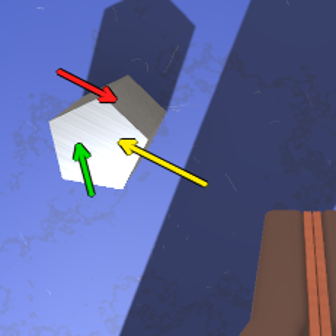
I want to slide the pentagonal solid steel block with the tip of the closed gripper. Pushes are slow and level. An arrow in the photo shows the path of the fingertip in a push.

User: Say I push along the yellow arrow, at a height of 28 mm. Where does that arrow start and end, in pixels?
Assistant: From (205, 184) to (121, 142)

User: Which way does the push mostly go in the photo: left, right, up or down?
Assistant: left

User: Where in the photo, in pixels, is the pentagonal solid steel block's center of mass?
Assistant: (110, 130)

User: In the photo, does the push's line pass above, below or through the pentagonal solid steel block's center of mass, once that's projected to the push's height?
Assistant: Through it

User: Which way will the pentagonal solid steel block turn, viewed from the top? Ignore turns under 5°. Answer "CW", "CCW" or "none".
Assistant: none
